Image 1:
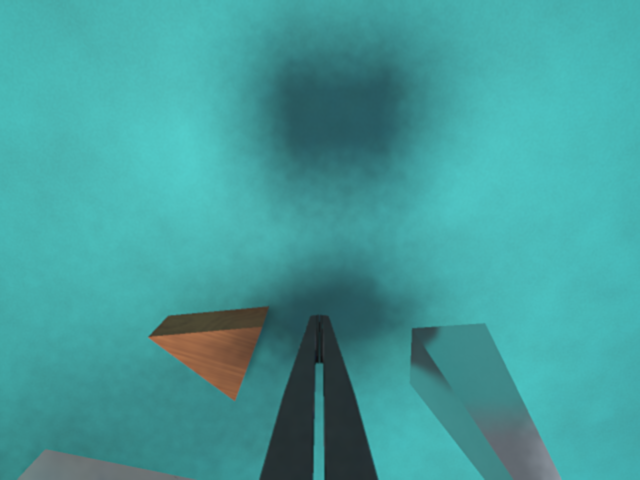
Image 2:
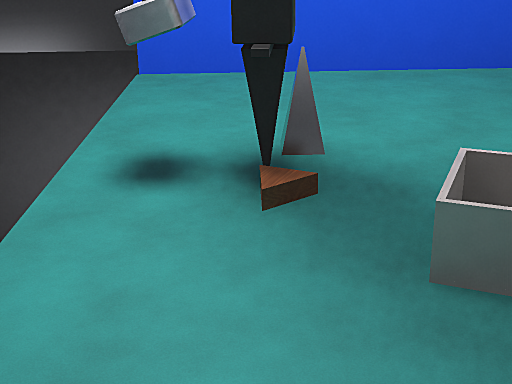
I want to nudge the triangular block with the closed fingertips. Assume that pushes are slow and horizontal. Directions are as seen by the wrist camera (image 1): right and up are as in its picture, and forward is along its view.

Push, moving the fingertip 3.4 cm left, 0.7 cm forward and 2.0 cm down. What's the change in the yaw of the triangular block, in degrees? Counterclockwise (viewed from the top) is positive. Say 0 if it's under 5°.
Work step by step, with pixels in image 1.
The push goes from (319, 318) to (248, 356).
In image 1, it goes mostly left.
The center of mass is at (221, 344). Projected to the push's height, it's at (224, 339).
The push's line passes below the center of mass.
Pushing left, below the center of mass, turns it clockwise.
Answer: -13
